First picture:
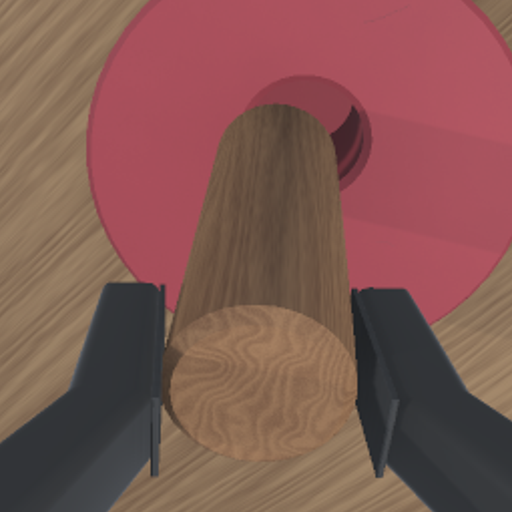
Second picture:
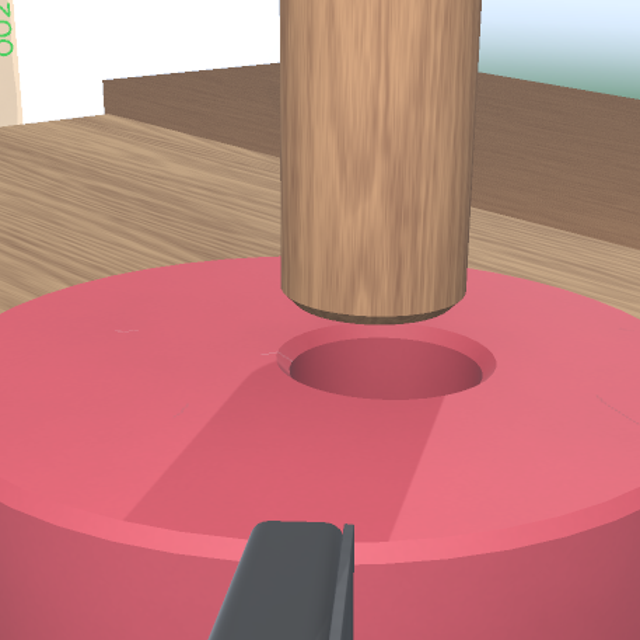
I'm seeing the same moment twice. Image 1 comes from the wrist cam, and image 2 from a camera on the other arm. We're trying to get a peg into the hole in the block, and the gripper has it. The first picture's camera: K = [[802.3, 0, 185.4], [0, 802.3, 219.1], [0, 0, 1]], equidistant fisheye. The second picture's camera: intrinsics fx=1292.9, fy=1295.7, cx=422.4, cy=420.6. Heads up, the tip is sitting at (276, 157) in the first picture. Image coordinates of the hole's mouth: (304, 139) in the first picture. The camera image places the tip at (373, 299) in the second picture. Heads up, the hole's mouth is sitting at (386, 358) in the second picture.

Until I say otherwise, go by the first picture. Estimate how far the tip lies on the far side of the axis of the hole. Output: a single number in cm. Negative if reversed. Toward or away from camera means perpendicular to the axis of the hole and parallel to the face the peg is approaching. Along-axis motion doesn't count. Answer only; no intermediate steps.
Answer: +0.2

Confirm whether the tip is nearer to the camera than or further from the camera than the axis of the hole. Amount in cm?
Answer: 0.2 cm further

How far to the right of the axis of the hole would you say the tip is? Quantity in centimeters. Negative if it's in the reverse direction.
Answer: -0.7

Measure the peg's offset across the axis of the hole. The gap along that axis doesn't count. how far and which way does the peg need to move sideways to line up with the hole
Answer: 7 mm right
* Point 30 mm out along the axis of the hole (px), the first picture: (305, 187)
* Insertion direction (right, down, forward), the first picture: [0.13, -0.44, 0.89]
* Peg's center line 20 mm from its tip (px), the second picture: (376, 171)
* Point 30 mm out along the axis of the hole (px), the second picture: (392, 163)
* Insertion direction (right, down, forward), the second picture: [-0.04, 0.92, 0.39]
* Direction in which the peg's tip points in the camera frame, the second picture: [-0.04, 0.92, 0.39]
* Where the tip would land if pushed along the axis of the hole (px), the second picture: (372, 342)
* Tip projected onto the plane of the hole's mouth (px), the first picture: (277, 147)

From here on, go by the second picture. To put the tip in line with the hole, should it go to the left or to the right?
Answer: Right

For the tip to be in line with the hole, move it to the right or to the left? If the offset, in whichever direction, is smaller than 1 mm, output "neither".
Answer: Right
